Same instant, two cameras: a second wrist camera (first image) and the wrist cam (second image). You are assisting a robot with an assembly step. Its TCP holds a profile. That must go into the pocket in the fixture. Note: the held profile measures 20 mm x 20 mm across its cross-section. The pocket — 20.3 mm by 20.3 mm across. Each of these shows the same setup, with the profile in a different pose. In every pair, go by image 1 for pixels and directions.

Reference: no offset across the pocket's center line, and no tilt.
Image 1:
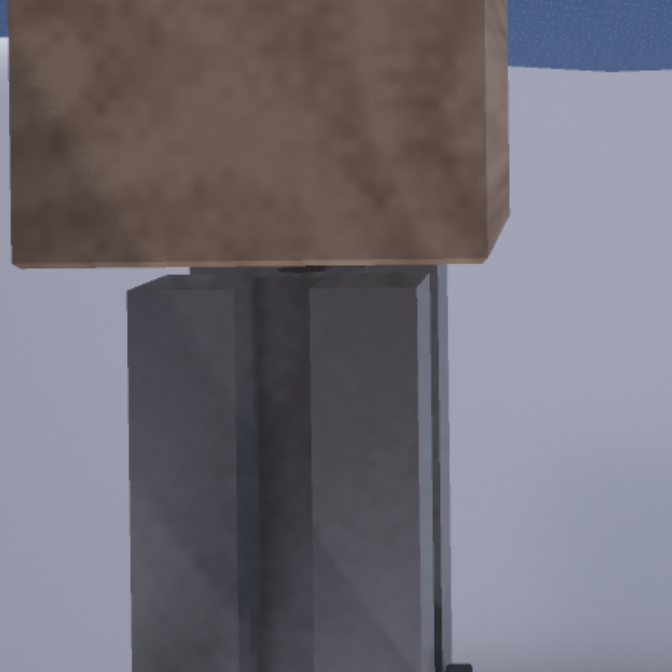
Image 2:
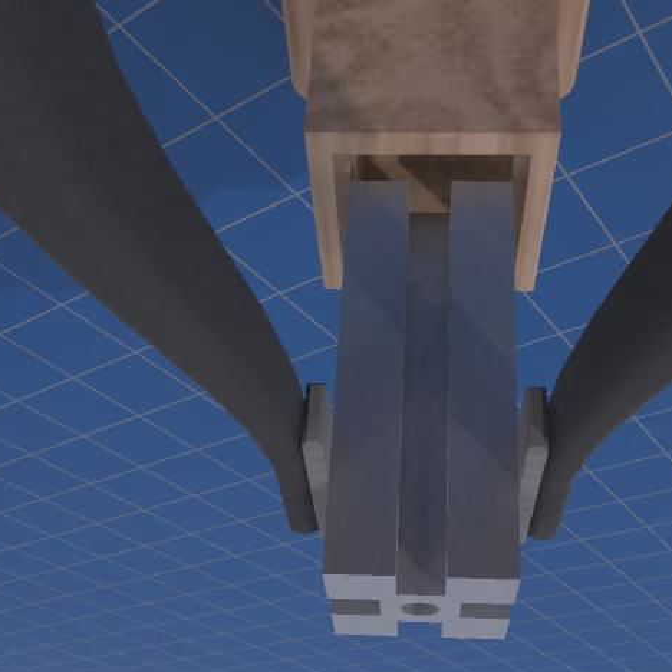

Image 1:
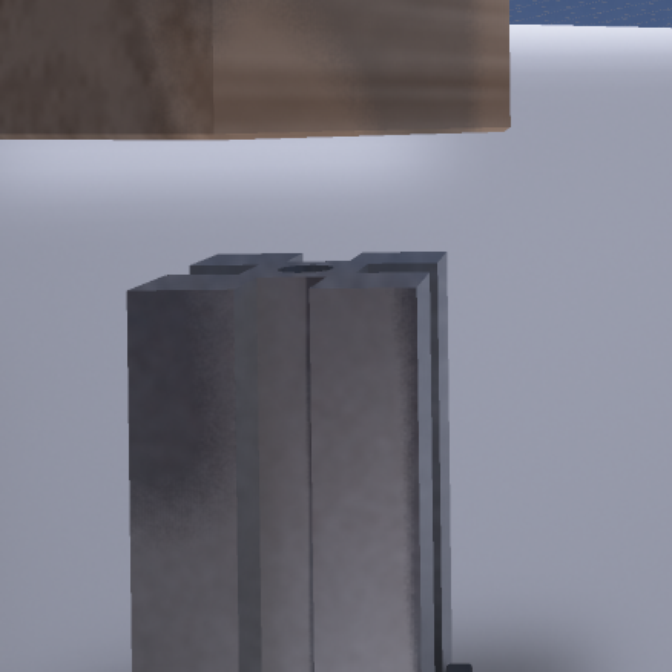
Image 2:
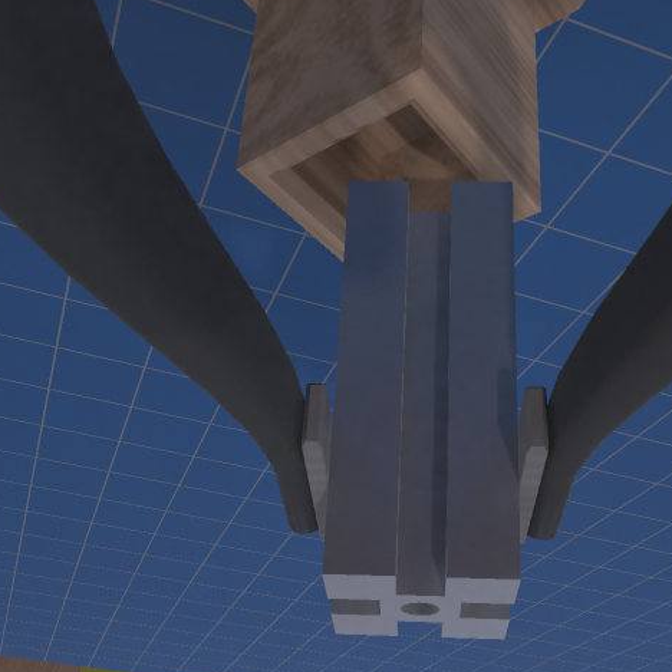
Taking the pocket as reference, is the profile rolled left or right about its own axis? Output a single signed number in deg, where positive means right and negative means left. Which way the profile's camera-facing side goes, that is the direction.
34
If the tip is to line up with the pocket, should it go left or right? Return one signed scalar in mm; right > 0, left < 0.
-4.3
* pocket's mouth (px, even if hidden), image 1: (248, 135)
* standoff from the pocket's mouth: 10.4 mm

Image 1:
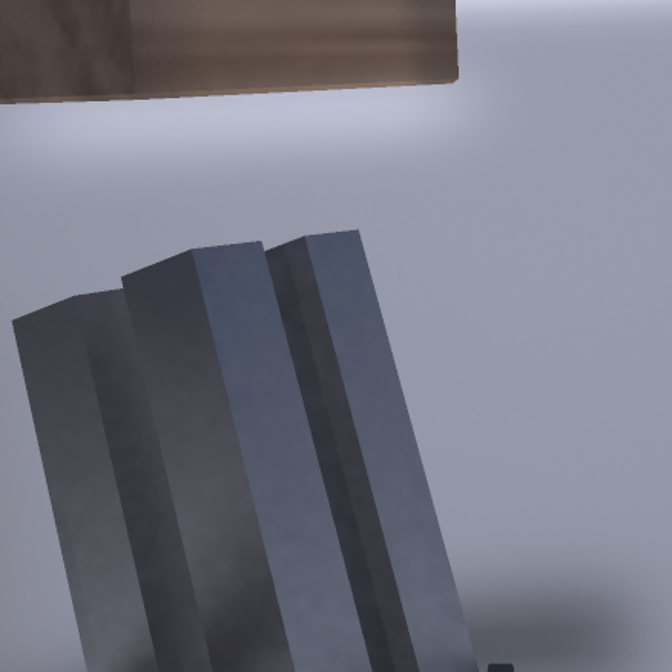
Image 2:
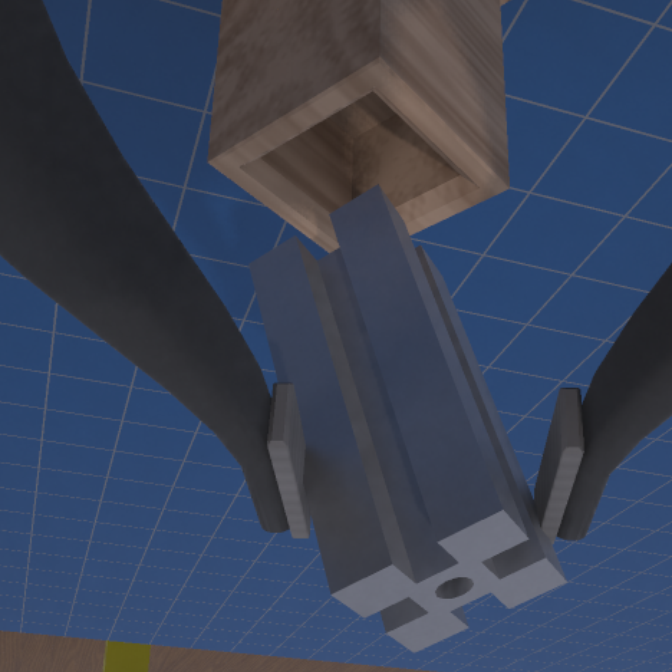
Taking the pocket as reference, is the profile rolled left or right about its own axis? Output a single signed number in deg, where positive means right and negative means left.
11
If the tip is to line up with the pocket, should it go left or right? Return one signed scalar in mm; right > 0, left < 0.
1.0
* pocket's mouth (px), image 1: (196, 94)
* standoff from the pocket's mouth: 14.9 mm

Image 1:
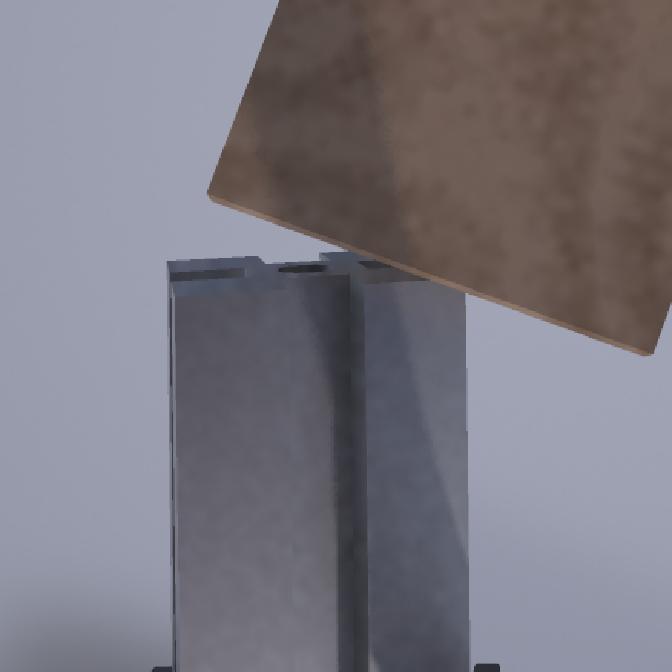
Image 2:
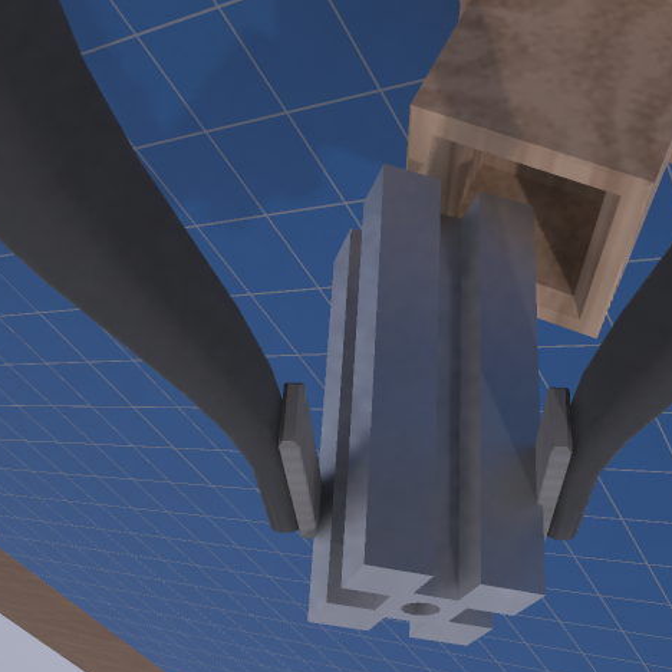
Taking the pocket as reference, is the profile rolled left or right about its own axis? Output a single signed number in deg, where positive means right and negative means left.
19
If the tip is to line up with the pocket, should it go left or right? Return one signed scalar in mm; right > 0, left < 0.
9.6
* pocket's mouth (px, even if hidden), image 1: (442, 256)
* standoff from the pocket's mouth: 4.5 mm

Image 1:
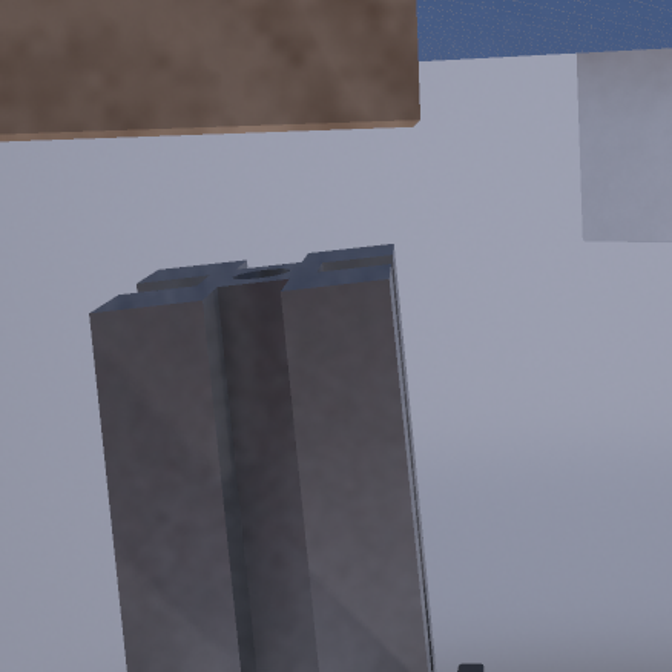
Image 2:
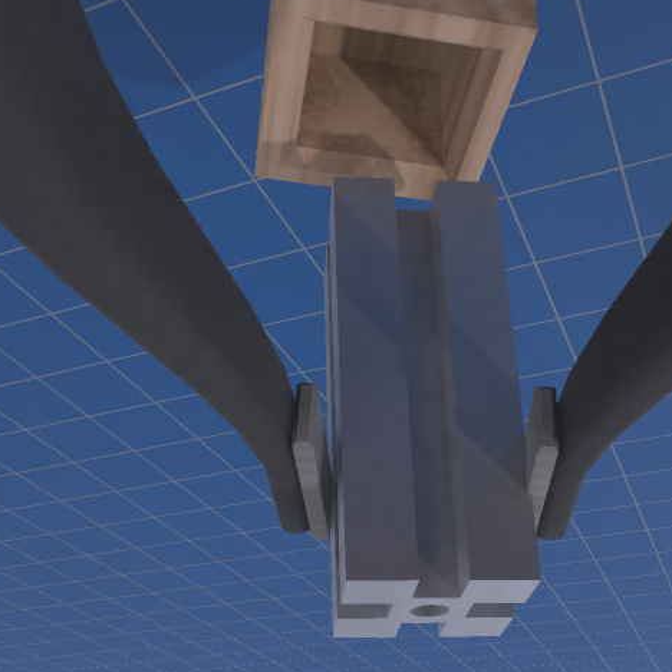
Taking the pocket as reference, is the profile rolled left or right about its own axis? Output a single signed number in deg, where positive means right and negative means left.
-4
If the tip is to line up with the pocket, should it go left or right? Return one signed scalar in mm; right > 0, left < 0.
-5.5
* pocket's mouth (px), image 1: (177, 133)
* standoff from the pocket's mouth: 11.2 mm

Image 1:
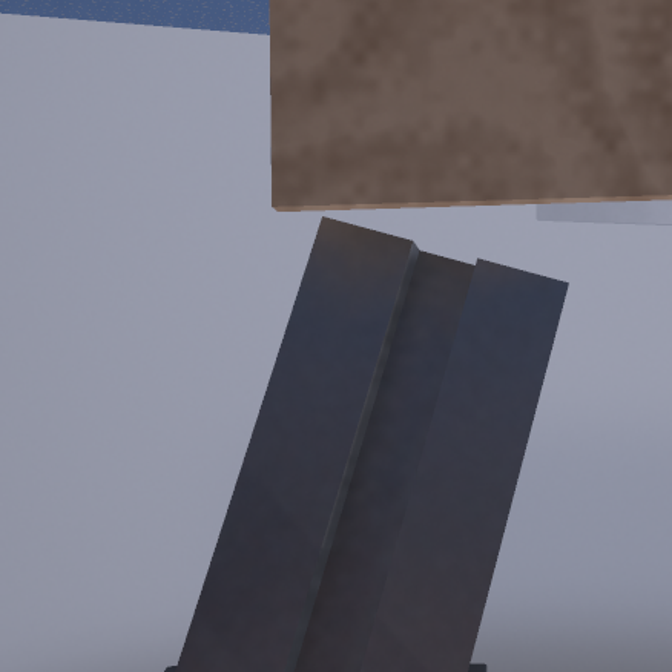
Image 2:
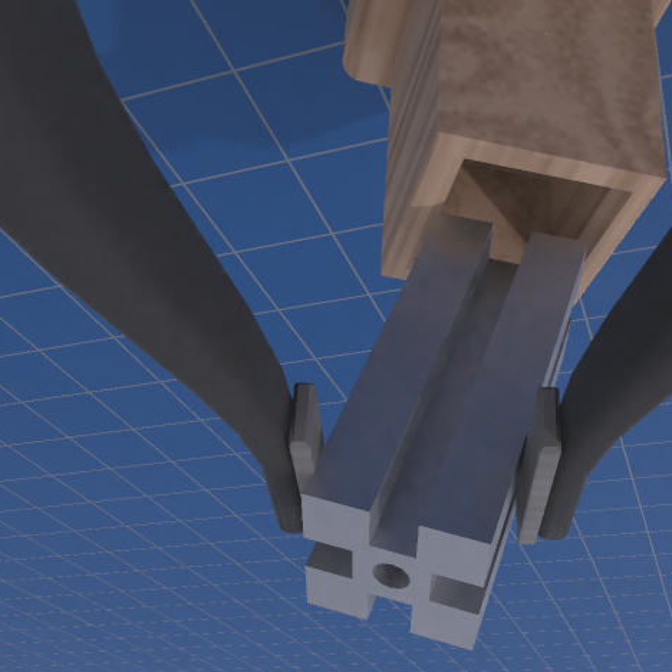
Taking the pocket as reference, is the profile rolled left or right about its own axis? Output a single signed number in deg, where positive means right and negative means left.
-15
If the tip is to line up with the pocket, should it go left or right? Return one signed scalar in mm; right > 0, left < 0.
0.6
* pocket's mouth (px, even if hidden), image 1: (459, 186)
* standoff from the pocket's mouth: 7.1 mm
